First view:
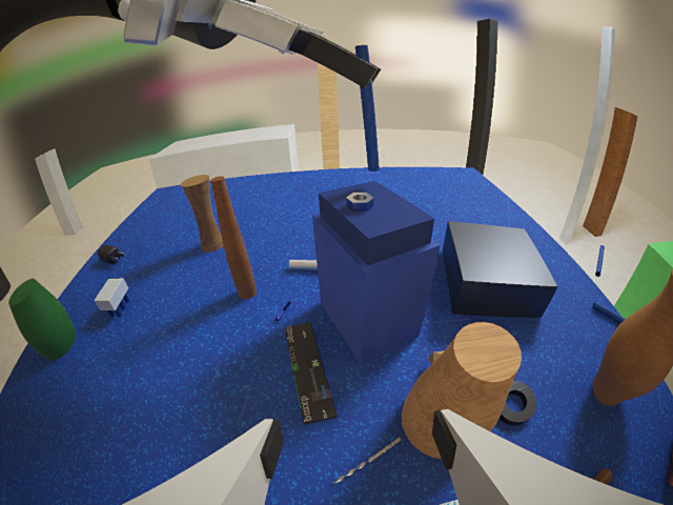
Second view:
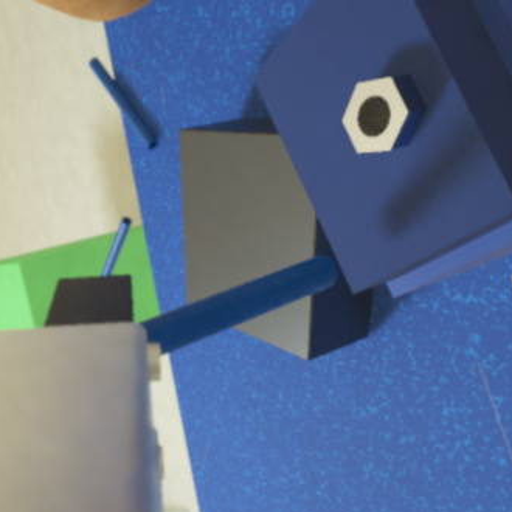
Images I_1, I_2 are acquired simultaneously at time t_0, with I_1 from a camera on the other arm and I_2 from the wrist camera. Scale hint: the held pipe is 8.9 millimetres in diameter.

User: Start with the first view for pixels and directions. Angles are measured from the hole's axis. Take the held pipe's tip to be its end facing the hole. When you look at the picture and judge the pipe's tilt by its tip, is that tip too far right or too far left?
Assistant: The tip is too far right.

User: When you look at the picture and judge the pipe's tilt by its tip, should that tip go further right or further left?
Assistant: The tip should go further left.
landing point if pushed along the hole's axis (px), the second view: (340, 265)
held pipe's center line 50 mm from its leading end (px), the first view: (367, 103)
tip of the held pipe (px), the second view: (323, 271)
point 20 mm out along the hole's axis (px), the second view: (310, 129)
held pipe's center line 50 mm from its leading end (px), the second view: (179, 328)
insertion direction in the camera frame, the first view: [0.04, 0.81, 0.58]
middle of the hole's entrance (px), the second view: (373, 116)
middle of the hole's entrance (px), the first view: (360, 197)
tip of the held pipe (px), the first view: (373, 169)
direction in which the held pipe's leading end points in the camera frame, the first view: [0.12, 0.82, 0.56]
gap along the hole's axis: 6.6 mm

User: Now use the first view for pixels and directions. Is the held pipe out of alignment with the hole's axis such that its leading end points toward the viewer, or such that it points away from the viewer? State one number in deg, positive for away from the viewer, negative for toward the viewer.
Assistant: -1
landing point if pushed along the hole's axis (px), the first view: (373, 177)
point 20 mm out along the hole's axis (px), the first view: (360, 168)

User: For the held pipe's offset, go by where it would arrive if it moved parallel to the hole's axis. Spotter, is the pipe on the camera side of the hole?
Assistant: No

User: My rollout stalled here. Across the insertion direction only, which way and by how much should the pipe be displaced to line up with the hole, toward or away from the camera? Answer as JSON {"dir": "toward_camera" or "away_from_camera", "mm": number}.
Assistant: {"dir": "toward_camera", "mm": 36.8}

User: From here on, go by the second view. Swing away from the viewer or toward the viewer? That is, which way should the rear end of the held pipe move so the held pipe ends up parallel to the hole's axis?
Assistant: away

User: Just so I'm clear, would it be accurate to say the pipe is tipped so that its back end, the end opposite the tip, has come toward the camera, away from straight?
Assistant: Yes

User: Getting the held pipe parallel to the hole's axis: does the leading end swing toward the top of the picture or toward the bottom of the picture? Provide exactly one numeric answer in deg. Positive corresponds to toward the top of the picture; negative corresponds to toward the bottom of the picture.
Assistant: -2

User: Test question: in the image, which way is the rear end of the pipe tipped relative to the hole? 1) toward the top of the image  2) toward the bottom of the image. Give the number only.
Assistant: 2
